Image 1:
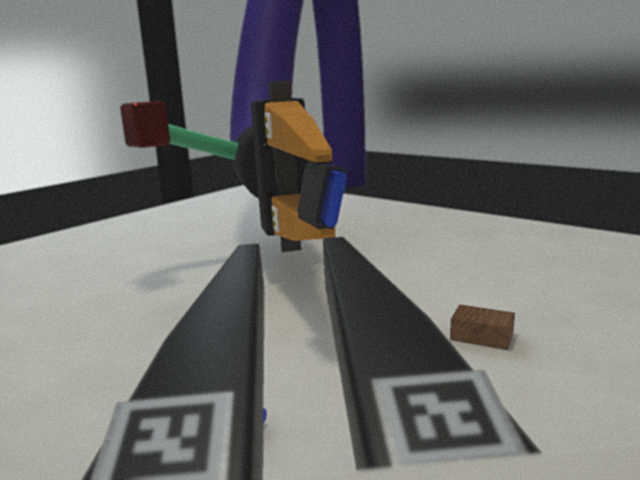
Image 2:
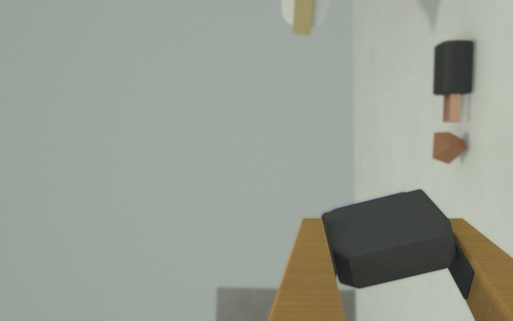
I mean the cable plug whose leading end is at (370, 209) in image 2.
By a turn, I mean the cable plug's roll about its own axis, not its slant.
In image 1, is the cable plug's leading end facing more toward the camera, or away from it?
Toward
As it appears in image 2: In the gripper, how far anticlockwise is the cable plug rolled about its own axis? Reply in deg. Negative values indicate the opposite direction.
15
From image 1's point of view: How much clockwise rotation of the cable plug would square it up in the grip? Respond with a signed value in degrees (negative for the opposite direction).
-15
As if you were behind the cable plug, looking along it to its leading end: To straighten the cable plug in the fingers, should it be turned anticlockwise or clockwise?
Clockwise
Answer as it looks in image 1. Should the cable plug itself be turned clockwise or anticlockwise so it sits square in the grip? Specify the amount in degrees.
Anticlockwise, 15°
